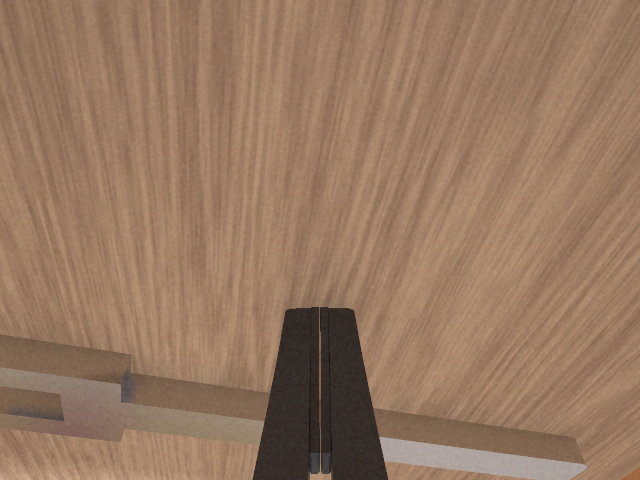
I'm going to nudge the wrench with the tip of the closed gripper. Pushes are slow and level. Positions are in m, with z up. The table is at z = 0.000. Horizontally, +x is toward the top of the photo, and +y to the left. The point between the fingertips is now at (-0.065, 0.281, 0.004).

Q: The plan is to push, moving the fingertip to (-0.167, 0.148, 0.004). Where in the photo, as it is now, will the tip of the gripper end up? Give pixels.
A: (633, 470)

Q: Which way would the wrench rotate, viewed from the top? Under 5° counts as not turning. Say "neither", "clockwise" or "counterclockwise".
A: neither

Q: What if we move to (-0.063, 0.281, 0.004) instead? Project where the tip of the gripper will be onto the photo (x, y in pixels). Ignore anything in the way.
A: (319, 312)
